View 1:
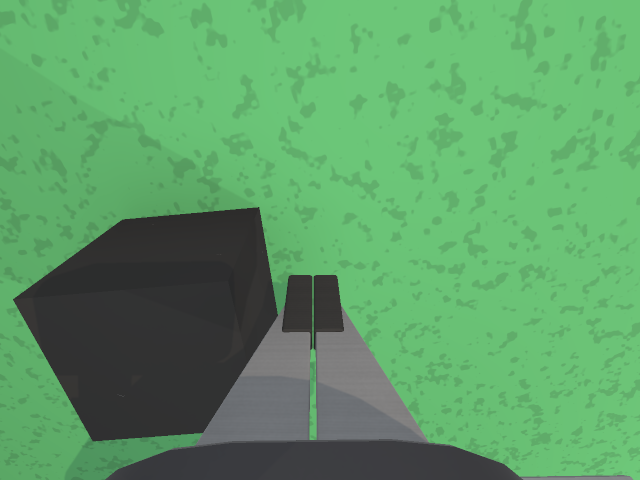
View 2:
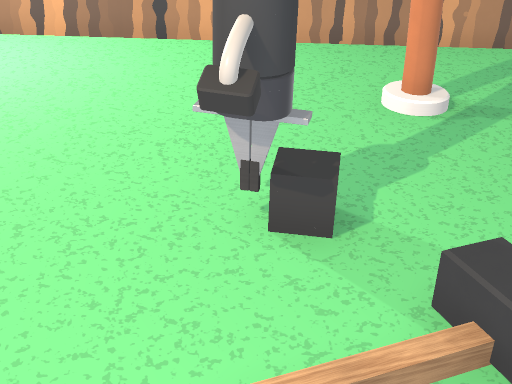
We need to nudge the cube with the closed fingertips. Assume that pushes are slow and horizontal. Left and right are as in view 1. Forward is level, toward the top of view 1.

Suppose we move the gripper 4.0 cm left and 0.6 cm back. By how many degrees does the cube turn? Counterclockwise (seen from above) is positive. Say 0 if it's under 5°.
12
